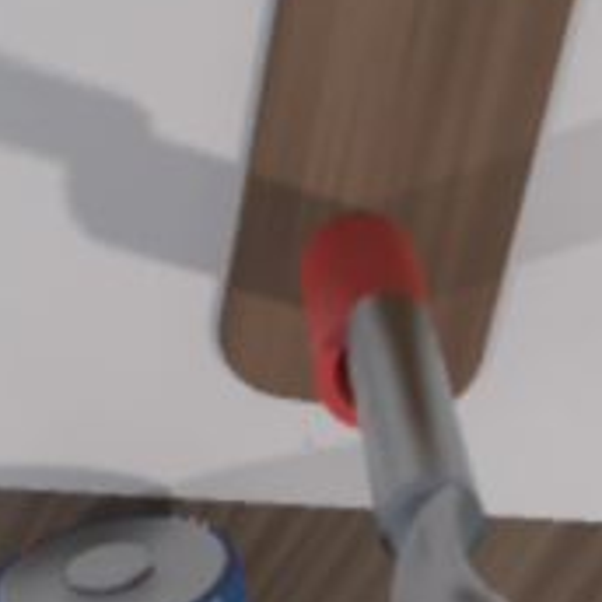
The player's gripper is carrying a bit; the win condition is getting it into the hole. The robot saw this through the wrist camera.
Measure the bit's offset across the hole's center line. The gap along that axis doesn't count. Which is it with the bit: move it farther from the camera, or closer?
Move it farther from the camera, 5.3 mm.
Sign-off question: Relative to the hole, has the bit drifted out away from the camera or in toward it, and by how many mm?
In toward the camera, 5.3 mm
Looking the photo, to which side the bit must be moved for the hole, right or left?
Left
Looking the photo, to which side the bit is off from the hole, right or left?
Right
